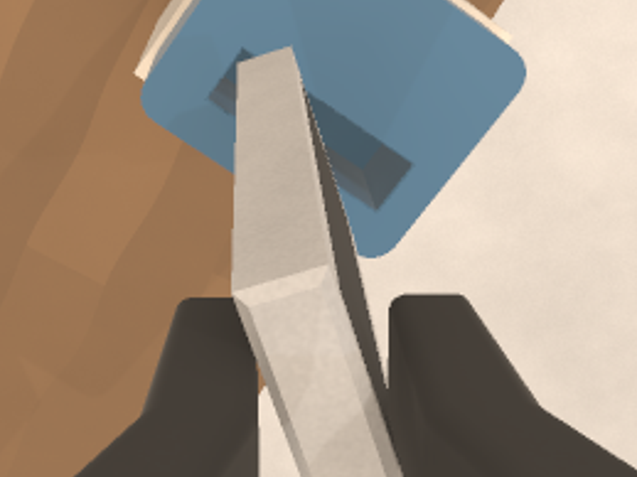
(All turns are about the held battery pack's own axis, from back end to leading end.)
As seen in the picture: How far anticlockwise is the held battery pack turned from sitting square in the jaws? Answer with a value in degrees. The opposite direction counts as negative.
17
